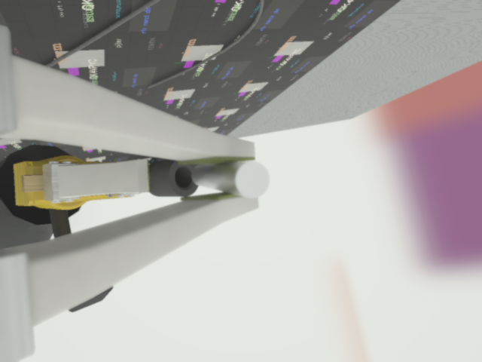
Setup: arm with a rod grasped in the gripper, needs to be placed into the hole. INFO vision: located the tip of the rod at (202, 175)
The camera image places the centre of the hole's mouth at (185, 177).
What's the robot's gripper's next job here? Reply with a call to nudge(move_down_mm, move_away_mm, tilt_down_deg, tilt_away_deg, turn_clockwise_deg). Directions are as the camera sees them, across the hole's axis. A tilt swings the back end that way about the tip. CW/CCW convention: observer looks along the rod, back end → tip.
nudge(0.4, 0.0, -2, 28, 0)
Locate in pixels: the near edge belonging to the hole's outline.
(176, 177)
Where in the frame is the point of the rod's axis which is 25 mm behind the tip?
(216, 176)
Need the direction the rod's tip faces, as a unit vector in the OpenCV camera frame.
[-0.34, -0.04, 0.94]
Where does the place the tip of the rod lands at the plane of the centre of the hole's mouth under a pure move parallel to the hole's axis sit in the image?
(185, 176)
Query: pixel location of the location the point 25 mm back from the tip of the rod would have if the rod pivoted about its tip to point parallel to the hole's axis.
(240, 172)
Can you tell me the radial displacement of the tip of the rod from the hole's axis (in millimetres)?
0.4
